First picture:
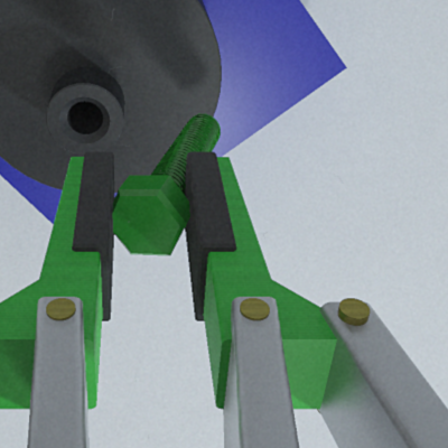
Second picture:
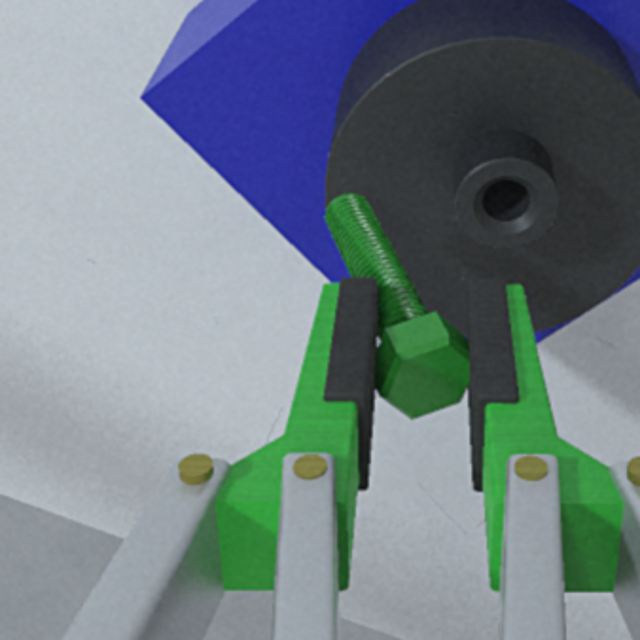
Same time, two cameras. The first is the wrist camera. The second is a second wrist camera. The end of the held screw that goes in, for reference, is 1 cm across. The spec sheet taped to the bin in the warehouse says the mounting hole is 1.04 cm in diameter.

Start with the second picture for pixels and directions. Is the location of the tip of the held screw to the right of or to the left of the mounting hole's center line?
Left
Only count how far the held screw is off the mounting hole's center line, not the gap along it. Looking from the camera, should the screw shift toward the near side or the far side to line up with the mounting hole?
Far side
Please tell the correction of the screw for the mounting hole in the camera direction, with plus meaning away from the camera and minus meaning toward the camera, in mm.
+0.8 mm
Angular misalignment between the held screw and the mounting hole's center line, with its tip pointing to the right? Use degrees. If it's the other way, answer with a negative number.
-19
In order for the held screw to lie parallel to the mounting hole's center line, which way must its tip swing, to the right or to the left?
Right
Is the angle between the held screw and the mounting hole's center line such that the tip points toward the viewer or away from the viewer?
Toward
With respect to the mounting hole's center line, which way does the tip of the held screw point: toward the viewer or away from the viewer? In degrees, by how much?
Toward, 2°
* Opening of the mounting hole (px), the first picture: (84, 120)
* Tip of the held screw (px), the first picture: (203, 129)
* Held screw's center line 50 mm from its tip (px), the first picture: (150, 214)
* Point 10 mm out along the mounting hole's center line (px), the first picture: (82, 135)
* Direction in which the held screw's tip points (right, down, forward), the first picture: [0.32, -0.44, 0.84]
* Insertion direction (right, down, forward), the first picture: [0.00, -0.50, 0.87]
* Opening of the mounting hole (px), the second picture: (506, 205)
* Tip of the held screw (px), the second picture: (347, 212)
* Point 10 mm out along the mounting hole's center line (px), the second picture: (509, 230)
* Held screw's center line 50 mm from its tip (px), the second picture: (422, 364)
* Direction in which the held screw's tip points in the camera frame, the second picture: [-0.33, -0.49, 0.81]
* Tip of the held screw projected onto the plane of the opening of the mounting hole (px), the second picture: (348, 201)
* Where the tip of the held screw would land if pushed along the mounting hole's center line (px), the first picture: (202, 122)
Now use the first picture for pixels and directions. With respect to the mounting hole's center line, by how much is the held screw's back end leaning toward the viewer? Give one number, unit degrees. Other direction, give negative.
3
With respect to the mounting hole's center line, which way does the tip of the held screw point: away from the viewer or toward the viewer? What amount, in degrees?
Away, 3°
